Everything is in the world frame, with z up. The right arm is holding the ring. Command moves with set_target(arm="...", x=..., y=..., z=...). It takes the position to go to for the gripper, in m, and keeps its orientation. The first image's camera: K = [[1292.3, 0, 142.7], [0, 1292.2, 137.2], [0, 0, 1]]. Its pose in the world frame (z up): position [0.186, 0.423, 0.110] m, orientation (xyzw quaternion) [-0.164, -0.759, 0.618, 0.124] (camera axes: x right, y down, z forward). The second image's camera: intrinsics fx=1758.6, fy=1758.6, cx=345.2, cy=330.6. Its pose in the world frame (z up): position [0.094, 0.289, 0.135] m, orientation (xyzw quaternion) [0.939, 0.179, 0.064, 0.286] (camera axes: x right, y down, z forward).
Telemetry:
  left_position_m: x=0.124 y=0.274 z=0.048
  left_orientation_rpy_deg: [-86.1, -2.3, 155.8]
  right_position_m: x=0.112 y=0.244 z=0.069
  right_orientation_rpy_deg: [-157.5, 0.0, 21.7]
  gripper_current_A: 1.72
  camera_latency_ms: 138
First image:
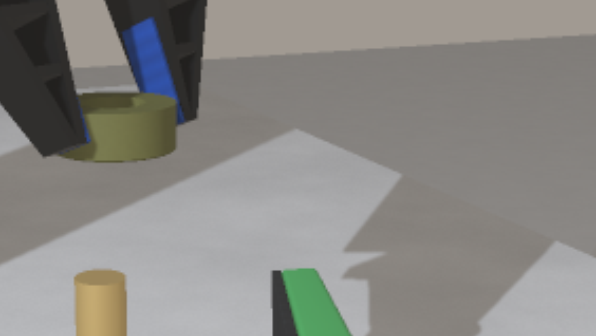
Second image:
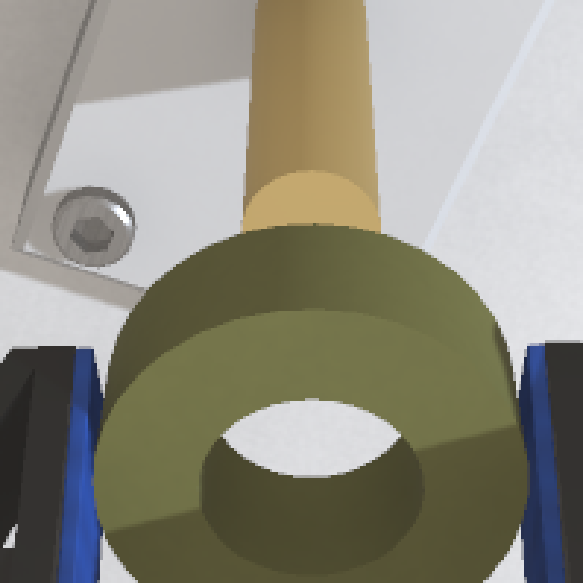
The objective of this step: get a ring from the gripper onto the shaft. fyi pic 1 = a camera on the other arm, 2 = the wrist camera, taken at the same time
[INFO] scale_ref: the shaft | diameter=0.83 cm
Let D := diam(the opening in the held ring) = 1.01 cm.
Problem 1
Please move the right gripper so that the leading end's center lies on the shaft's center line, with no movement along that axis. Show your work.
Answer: Now at x=0.112 y=0.244 z=0.069
Move by x=0.001 y=-0.004 z=0.000
x: 0.112 + 0.001 = 0.113
y: 0.244 - 0.004 = 0.240
z: 0.069 + 0.000 = 0.069
Final answer: set_target(arm="right", x=0.113, y=0.240, z=0.069)

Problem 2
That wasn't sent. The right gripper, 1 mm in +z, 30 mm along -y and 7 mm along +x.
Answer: set_target(arm="right", x=0.119, y=0.214, z=0.070)
